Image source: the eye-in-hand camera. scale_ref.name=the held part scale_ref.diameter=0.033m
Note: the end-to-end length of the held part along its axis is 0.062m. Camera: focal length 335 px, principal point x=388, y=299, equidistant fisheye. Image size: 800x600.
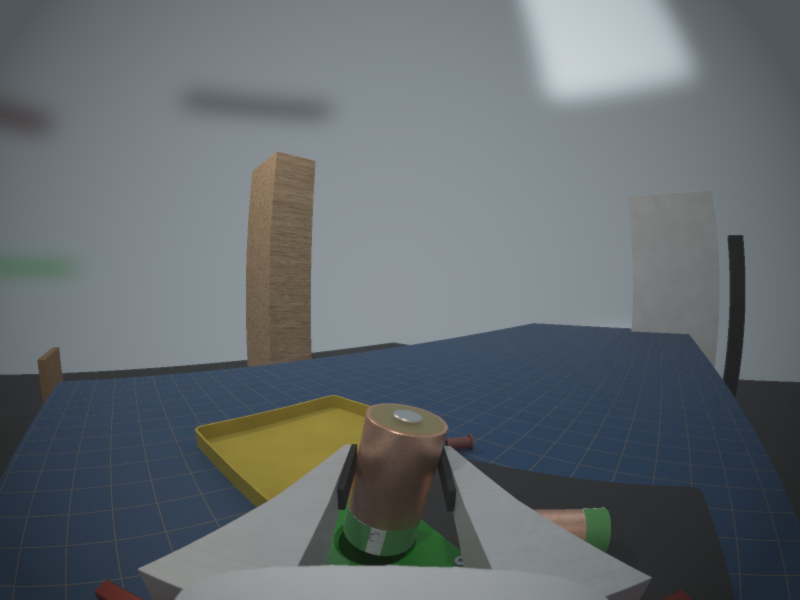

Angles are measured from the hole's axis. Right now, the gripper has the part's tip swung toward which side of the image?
Left
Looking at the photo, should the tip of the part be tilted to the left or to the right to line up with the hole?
To the right.
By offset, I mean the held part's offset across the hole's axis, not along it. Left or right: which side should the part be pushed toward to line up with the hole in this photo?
left
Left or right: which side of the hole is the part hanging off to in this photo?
right
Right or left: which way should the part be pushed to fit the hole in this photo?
It should be pushed to the left.
